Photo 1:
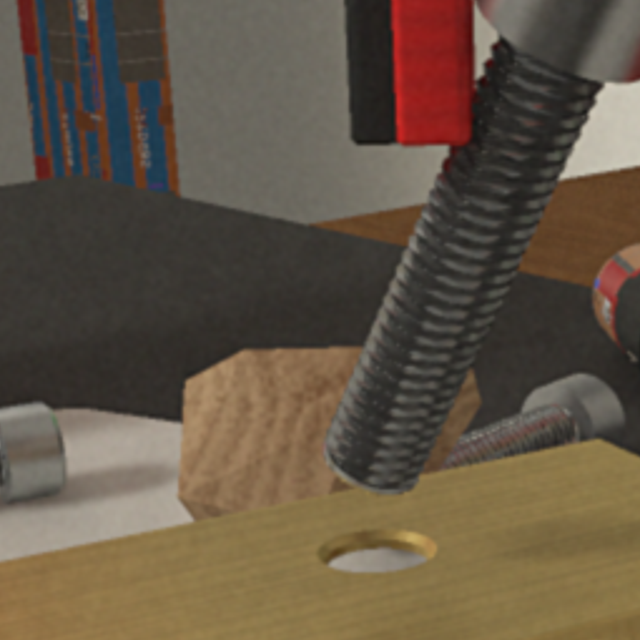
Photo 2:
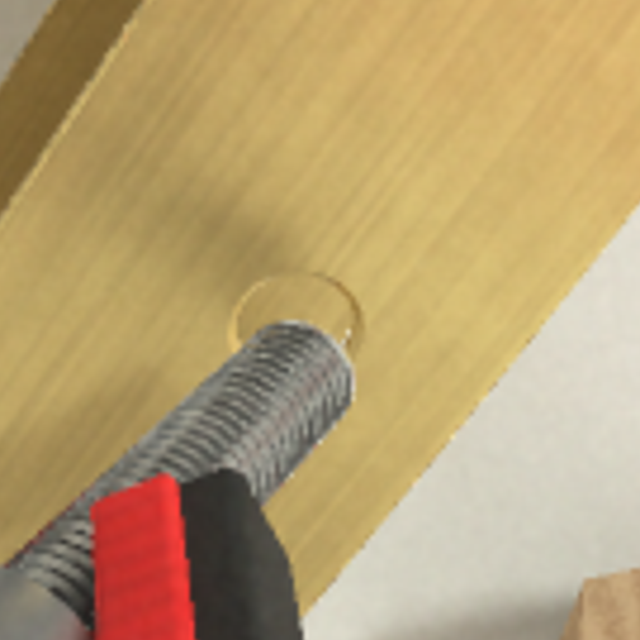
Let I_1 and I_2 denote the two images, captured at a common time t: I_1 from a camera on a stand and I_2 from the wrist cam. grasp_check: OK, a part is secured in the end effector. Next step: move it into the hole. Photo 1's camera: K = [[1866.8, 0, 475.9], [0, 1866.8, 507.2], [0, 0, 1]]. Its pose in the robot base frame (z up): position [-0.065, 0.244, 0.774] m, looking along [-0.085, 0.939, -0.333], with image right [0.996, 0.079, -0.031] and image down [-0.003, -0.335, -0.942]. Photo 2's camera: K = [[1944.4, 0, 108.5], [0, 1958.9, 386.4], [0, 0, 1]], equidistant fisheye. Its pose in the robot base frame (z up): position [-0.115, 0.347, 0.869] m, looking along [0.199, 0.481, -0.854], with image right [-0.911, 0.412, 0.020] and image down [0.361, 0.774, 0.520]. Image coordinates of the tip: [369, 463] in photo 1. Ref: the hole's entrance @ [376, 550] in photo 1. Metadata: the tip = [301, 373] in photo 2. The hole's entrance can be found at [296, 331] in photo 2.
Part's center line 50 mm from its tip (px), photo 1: [538, 86]
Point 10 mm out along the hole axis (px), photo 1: [372, 469]
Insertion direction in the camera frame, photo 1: [0.03, 0.94, 0.33]
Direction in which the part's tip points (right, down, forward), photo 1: [-0.37, 0.73, 0.57]
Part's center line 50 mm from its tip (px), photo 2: [45, 630]
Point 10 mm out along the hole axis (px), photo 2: [306, 382]
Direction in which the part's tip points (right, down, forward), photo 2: [0.47, -0.40, 0.79]
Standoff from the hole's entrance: 11 mm
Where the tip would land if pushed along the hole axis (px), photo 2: [289, 315]
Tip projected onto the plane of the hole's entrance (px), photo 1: [374, 556]
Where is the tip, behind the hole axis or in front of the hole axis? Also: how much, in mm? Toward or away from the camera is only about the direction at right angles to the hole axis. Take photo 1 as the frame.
In front, 2 mm
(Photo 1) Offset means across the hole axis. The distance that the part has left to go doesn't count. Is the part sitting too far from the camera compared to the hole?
No
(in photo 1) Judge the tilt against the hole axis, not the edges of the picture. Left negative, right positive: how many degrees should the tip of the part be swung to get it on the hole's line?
22°
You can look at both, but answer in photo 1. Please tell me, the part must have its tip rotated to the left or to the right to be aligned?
To the right.
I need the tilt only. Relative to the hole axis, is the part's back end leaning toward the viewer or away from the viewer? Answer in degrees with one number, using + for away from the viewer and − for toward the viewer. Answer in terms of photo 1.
-20
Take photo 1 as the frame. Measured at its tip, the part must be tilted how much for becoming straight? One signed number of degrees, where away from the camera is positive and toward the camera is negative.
-20°
